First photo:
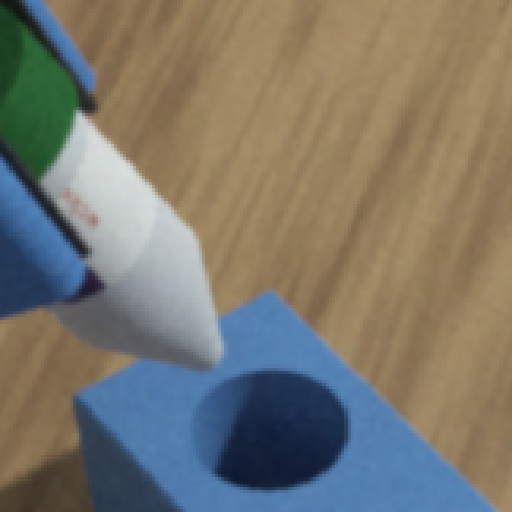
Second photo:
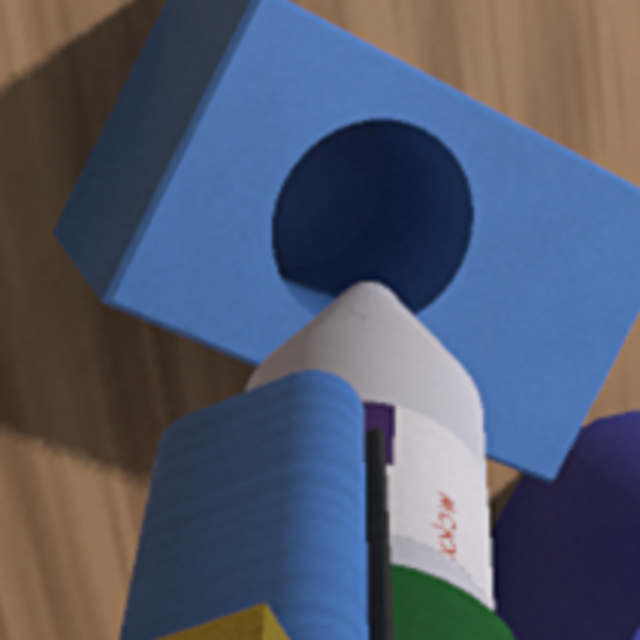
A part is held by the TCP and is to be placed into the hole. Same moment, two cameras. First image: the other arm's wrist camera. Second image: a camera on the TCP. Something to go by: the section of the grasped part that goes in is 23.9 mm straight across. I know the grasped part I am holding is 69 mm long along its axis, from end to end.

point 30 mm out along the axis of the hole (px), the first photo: (261, 307)
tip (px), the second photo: (368, 305)
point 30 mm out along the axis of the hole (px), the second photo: (480, 289)
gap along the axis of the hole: 0.019 m
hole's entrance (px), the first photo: (270, 428)

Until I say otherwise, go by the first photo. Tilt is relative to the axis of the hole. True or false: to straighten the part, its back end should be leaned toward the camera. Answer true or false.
false

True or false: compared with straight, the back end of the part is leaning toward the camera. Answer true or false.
true
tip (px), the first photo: (207, 355)
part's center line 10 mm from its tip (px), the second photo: (365, 356)
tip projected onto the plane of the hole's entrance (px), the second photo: (312, 262)
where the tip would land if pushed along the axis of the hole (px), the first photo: (215, 429)
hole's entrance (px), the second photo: (375, 225)
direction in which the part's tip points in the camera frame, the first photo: [0.39, 0.45, 0.80]

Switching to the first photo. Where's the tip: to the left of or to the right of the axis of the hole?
left
